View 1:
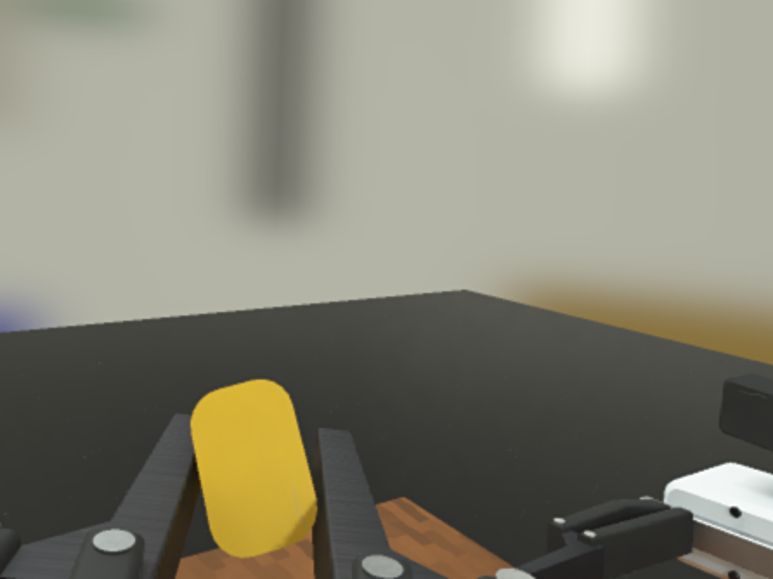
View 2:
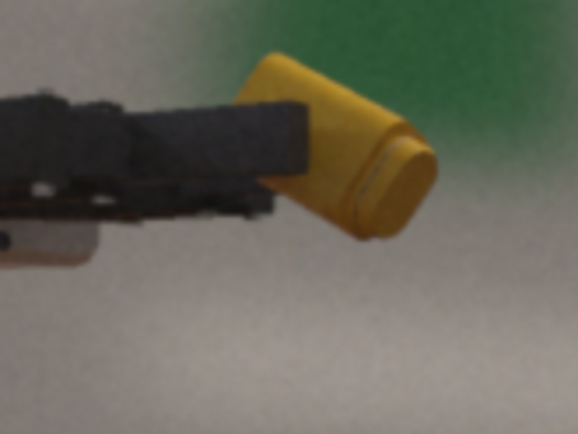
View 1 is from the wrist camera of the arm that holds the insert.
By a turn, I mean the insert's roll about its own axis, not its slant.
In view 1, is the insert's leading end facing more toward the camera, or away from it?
away

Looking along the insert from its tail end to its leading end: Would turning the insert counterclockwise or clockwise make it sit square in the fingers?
clockwise

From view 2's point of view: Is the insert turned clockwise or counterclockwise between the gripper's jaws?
clockwise
